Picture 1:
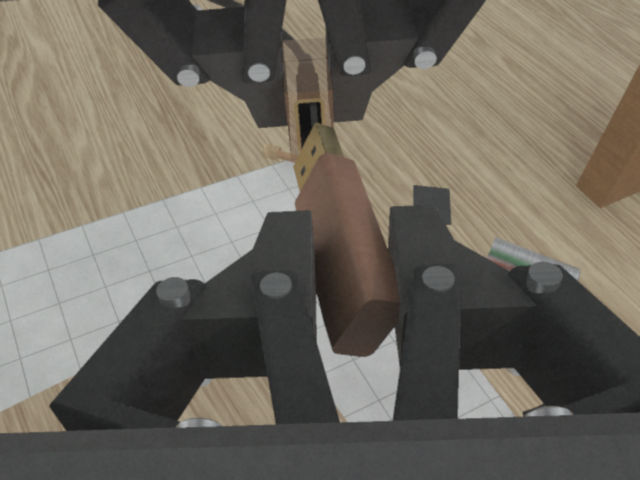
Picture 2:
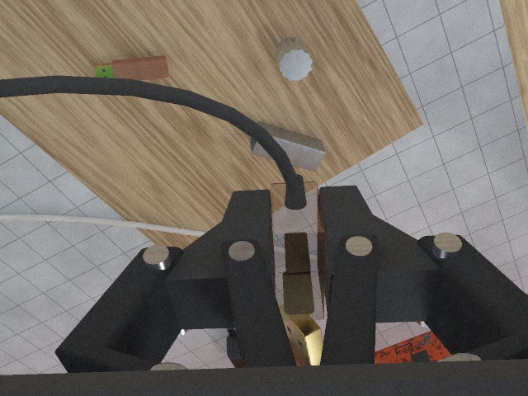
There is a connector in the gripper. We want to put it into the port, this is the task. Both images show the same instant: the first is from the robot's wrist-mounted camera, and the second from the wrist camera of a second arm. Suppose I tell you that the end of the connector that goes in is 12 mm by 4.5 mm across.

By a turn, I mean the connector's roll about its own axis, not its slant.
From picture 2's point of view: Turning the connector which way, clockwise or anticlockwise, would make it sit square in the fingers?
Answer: clockwise

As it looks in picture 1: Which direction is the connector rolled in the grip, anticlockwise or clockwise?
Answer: clockwise

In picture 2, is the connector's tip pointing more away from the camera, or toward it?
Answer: toward
